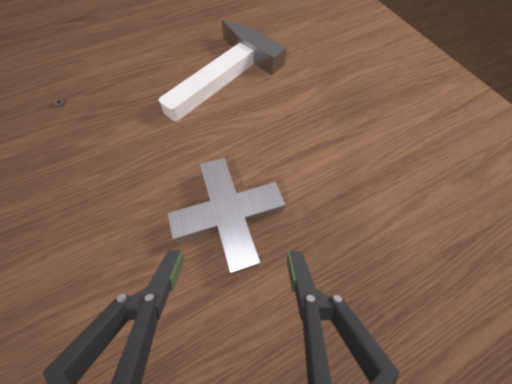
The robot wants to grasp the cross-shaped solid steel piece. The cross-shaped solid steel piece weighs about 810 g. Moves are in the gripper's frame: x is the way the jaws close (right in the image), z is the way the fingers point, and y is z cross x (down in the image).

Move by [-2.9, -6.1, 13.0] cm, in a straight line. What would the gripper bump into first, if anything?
Nothing

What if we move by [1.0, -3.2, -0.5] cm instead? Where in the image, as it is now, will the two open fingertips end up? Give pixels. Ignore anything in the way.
[193, 220] and [306, 222]

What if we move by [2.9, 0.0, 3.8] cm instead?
[228, 228] and [315, 229]

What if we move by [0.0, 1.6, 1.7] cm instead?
[190, 259] and [283, 260]

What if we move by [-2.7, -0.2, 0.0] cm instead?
[145, 253] and [249, 254]
